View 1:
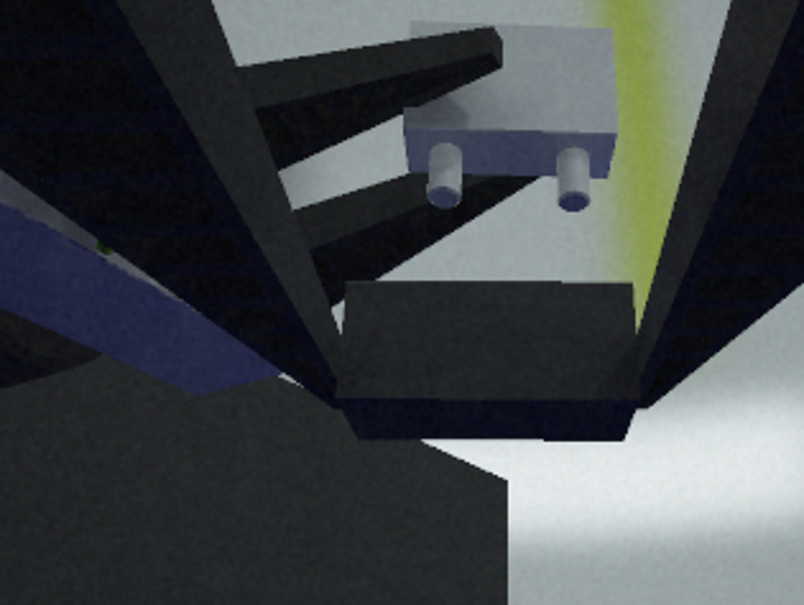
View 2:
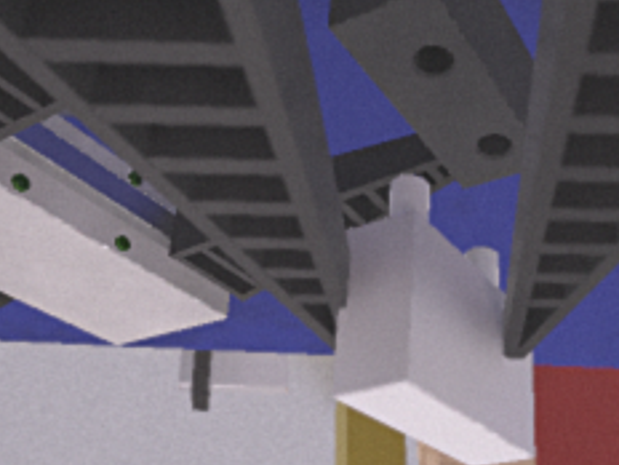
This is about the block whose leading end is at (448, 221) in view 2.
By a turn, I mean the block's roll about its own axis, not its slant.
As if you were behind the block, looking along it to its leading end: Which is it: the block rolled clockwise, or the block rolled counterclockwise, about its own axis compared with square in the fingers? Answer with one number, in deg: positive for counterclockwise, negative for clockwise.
29.9
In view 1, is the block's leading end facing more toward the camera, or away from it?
Toward
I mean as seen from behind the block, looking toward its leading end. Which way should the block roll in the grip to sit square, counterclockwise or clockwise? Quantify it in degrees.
Clockwise, 29.9°
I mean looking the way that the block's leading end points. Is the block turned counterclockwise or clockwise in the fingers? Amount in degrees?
Counterclockwise, 29.9°
